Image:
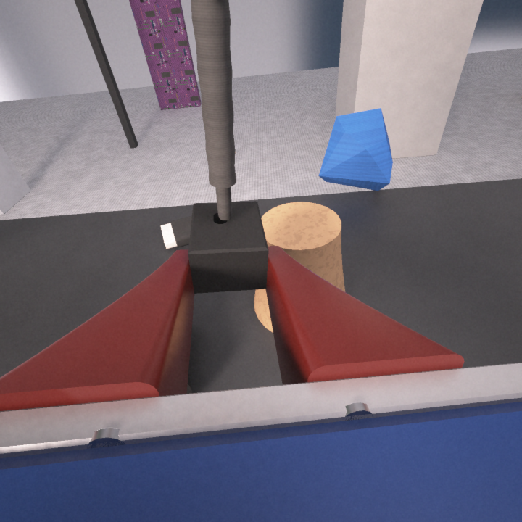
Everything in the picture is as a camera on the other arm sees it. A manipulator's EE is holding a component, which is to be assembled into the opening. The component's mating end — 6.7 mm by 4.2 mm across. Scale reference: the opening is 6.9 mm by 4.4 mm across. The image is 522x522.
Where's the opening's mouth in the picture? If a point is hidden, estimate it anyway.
(220, 218)
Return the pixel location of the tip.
(225, 214)
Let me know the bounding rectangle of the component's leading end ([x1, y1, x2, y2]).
[217, 208, 232, 220]
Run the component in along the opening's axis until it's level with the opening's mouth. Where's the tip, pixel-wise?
(225, 218)
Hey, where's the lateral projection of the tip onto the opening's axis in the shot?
(220, 214)
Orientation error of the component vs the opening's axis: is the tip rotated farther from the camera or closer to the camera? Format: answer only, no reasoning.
Farther
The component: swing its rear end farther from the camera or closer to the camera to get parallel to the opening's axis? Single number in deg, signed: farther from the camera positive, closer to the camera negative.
3.0
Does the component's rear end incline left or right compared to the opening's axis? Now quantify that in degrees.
Left, 0.9°
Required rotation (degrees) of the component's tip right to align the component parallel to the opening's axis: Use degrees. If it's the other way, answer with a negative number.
-0.9
